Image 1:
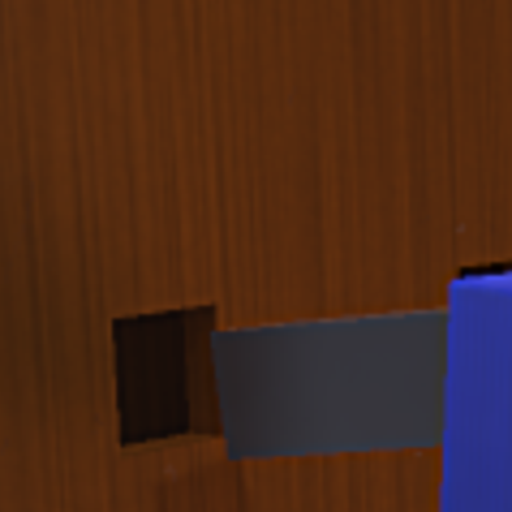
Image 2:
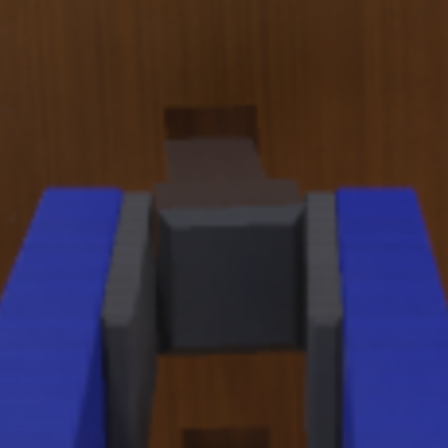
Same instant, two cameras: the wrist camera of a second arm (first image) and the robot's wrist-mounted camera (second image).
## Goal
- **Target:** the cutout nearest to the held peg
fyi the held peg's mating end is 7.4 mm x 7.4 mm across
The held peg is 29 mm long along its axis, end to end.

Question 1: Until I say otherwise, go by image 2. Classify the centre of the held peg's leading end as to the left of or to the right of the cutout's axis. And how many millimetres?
0.0 mm

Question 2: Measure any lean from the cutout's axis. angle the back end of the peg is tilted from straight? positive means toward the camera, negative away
+9°

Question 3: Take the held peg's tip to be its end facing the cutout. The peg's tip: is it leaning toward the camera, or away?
away

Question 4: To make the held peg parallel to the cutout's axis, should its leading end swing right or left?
Right

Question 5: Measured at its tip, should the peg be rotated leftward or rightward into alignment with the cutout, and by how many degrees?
Rightward, 5°
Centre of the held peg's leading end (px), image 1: (259, 389)
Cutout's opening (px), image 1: (169, 379)
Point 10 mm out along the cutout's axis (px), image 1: (294, 394)
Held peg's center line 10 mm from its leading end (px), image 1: (401, 378)
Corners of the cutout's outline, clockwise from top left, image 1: (111, 318), (216, 303), (223, 437), (120, 459)
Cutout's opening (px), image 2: (212, 151)
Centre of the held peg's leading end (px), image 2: (208, 181)
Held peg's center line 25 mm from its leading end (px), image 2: (229, 267)
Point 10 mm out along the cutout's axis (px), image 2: (206, 194)
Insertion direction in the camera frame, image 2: [0.03, -0.19, 0.98]
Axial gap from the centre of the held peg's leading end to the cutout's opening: 7.2 mm
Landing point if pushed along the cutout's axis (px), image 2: (212, 150)
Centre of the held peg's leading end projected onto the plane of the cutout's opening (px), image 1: (169, 379)

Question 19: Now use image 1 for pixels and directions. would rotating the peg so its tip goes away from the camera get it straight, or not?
yes
